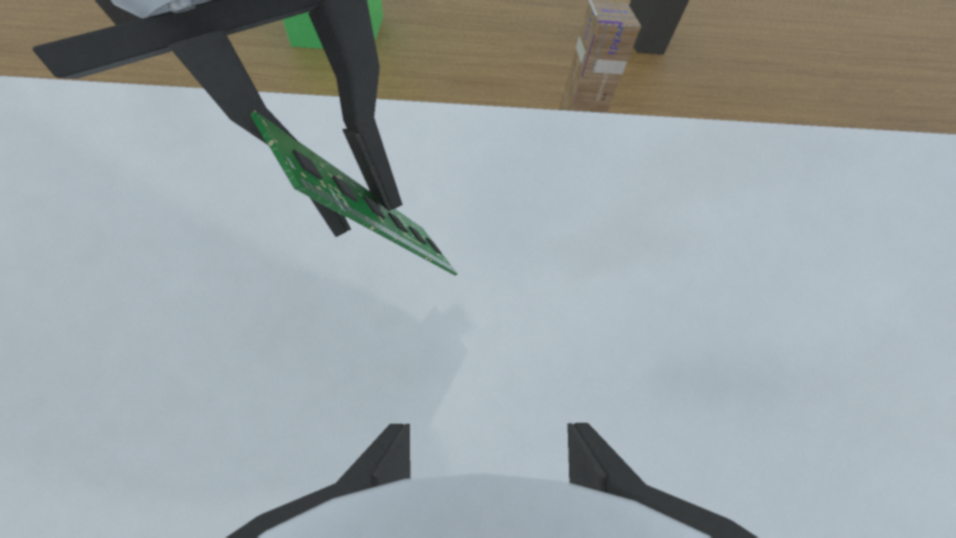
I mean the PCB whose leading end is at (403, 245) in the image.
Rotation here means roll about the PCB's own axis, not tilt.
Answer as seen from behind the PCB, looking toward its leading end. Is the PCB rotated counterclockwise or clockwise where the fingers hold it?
clockwise
